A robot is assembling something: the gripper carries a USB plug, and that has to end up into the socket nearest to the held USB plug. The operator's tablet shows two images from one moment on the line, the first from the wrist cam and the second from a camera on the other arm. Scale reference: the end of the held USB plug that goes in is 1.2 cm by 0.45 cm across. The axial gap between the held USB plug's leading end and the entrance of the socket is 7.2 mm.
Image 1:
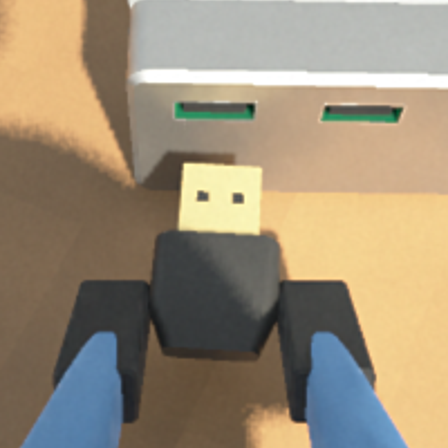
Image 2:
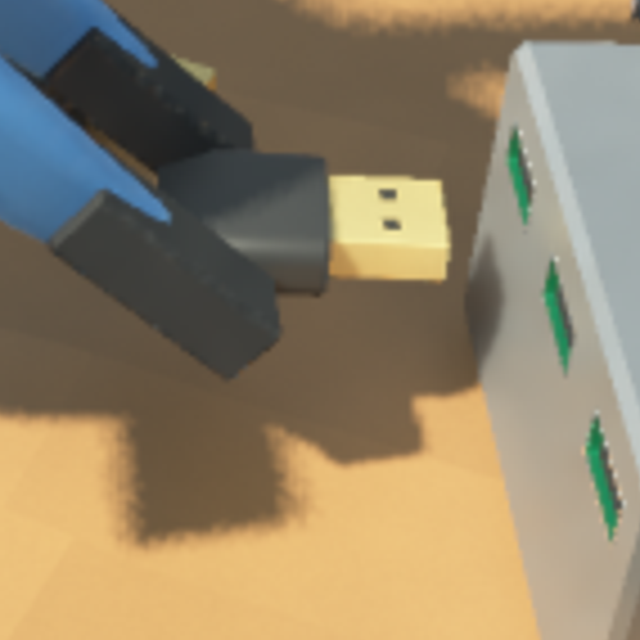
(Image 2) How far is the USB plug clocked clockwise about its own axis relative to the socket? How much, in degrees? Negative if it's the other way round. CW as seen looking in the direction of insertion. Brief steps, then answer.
Across its tip, its midline runs from (439, 248) to (445, 211)
Matched to the socket, that would run from (439, 248) to (445, 212)
So it's rolled about 2° counterclockwise
Final answer: -2
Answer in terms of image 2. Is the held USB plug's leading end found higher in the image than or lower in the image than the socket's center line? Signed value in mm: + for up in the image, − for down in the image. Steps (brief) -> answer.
Tip at (442, 230), socket at (520, 174)
Gap along the axis ≈ 7.2 mm
Pushed straight in, it lands at (512, 231)
Its miss has a component of 57.1 px down in the image
Scale that way ≈ 10.03 px/mm
Offset = 57.1 / 10.03 = 5.7 mm
Final answer: -5.7
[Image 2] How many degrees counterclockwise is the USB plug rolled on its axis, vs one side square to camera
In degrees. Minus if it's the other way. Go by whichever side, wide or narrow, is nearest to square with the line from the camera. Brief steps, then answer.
Across its tip, its midline runs from (439, 248) to (445, 211)
Square to the camera, that would run from (441, 252) to (444, 207)
So it's rolled about 33° clockwise
Final answer: -33
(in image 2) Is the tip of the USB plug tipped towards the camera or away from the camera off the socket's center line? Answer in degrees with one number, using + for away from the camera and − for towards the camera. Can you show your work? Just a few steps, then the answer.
If it were straight, the USB plug would be seen about 79° from end-on
It's seen about 82° from end-on
Its tail end leans 82 - 79 = 3° away from the camera, so its tip points towards the camera
Final answer: -3
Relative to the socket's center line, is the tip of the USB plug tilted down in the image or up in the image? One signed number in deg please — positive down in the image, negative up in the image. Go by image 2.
2
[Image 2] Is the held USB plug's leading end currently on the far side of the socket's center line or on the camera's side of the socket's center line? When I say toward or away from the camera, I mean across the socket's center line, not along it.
Far side
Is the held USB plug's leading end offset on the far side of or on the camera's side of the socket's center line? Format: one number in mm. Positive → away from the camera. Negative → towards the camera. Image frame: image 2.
2.3
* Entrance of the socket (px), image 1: (215, 111)
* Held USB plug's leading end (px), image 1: (222, 171)
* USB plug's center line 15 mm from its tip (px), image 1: (216, 260)
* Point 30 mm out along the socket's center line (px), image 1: (216, 294)
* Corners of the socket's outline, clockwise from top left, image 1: (175, 101), (256, 103), (253, 120), (175, 119)
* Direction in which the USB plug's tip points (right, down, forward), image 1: [0.07, -0.89, 0.46]
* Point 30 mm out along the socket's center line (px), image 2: (224, 168)
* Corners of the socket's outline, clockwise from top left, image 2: (514, 120), (534, 190), (525, 230), (506, 159)
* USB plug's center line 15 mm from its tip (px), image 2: (296, 223)
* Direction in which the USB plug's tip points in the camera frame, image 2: [1.00, 0.04, 0.02]
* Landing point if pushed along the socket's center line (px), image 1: (222, 132)
